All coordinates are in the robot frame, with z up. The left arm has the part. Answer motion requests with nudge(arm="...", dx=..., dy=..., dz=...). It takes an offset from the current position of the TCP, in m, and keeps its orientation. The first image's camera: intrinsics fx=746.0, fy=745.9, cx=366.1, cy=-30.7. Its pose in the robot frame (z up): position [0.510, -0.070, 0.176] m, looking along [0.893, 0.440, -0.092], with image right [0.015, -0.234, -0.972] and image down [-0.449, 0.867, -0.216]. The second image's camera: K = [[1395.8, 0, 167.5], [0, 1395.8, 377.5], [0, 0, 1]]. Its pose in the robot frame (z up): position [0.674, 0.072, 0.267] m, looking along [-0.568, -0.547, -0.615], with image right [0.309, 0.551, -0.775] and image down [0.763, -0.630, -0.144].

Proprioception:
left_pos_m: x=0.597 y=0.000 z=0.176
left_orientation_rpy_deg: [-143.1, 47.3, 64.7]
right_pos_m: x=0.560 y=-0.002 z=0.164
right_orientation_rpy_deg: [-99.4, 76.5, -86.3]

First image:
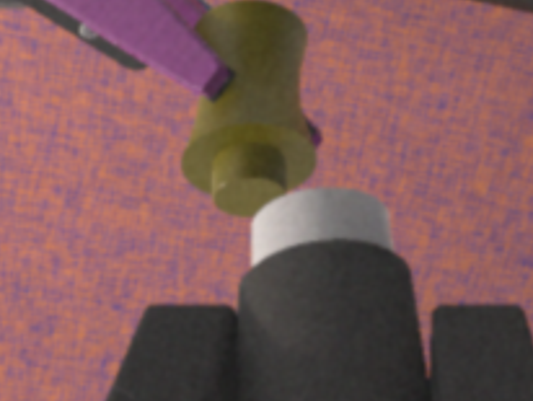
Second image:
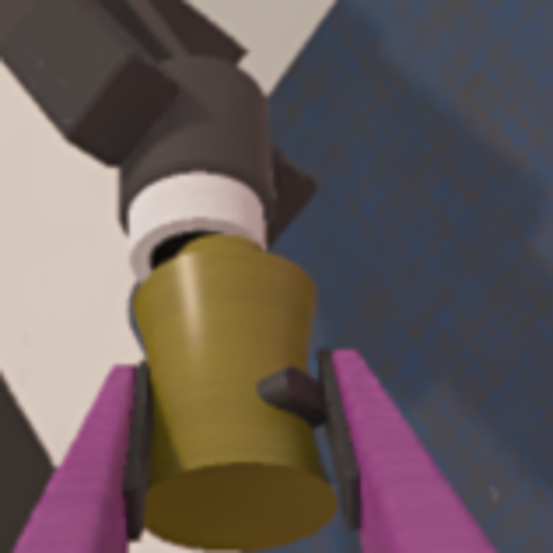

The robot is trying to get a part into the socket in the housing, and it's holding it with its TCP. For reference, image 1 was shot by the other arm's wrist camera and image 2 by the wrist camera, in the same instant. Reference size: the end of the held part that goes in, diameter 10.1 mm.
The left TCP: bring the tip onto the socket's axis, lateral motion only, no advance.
nudge(arm="left", dx=-0.002, dy=-0.012, dz=-0.007)
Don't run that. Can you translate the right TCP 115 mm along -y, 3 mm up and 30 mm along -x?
nudge(arm="right", dx=-0.030, dy=-0.115, dz=0.003)
